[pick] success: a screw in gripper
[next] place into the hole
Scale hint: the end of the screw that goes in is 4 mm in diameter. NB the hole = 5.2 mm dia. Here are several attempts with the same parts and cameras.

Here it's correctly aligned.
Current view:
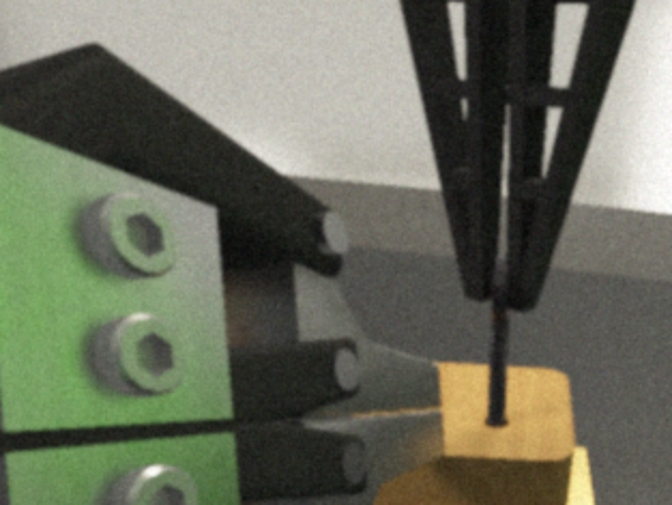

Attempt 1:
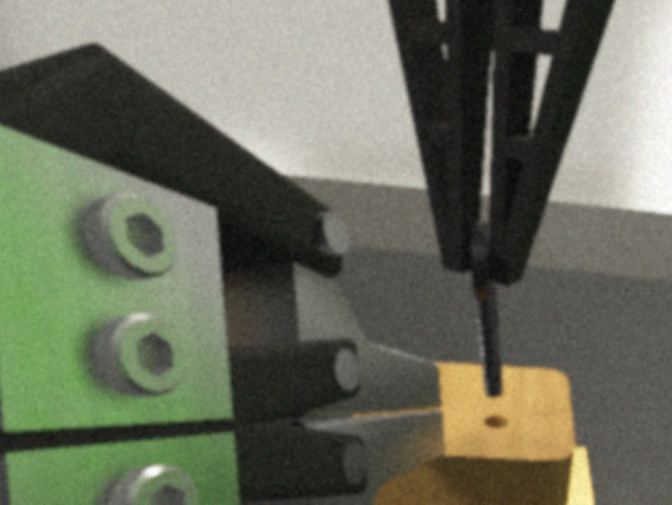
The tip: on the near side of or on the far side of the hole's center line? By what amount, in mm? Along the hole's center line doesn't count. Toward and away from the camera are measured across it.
1 mm to the near side
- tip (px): (494, 392)
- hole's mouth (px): (496, 421)
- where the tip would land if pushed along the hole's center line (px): (493, 424)

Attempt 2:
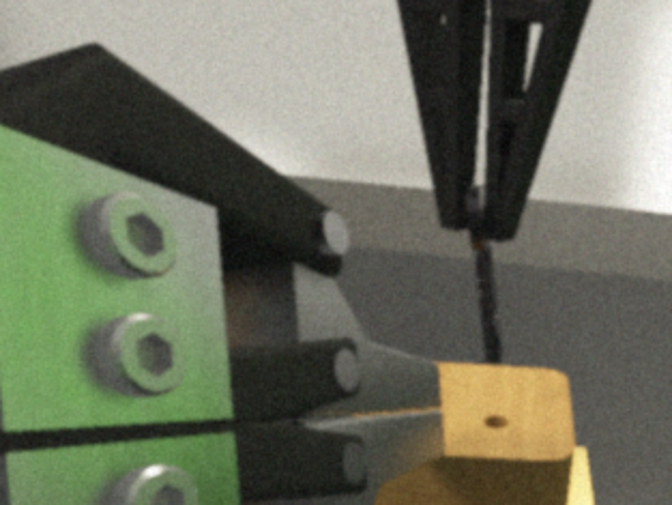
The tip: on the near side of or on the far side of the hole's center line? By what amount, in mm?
5 mm to the far side
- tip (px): (494, 361)
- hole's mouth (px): (496, 421)
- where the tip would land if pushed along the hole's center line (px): (492, 410)

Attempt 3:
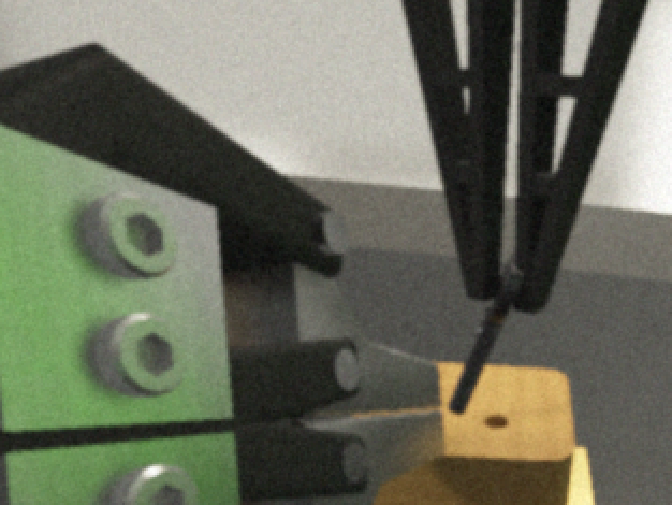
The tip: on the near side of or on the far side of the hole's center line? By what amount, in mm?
1 mm to the near side
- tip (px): (456, 409)
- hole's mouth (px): (496, 421)
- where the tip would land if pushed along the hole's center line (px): (456, 423)

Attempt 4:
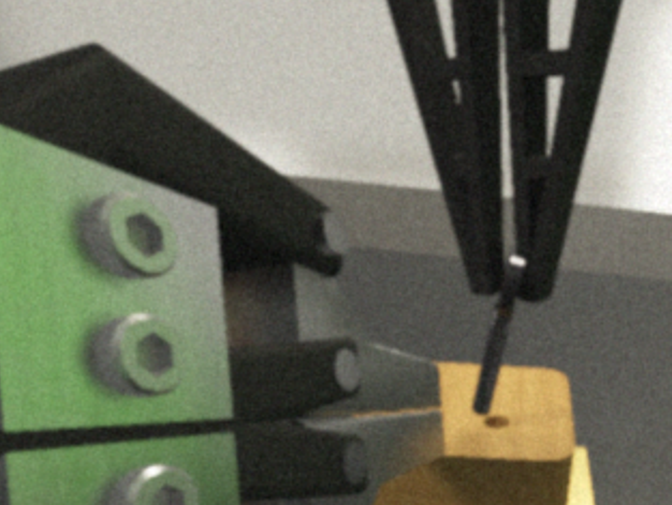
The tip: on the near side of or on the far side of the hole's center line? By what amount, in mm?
3 mm to the near side
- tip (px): (480, 410)
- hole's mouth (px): (496, 421)
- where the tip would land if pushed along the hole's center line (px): (480, 427)

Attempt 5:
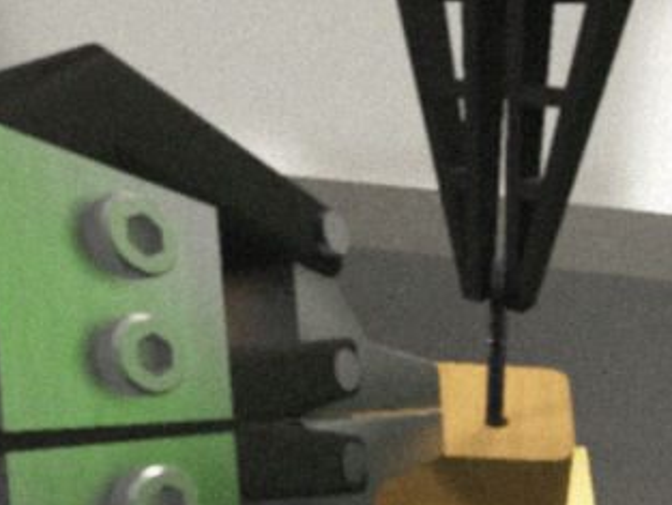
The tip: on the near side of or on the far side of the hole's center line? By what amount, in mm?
0 mm
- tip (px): (494, 421)
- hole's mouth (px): (496, 421)
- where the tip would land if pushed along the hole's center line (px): (494, 421)

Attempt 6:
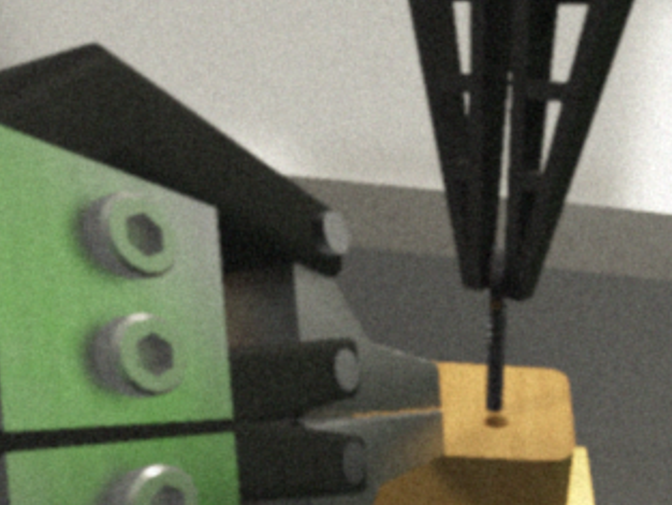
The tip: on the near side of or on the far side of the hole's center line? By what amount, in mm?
4 mm to the far side
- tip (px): (494, 408)
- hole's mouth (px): (496, 421)
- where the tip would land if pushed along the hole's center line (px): (494, 412)

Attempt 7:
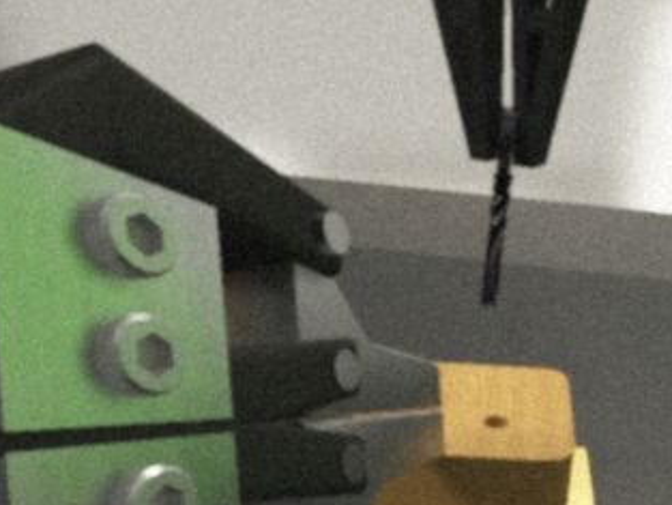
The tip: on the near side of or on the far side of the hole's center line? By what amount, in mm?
2 mm to the far side
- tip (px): (488, 304)
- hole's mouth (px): (496, 421)
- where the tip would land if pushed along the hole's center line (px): (485, 415)
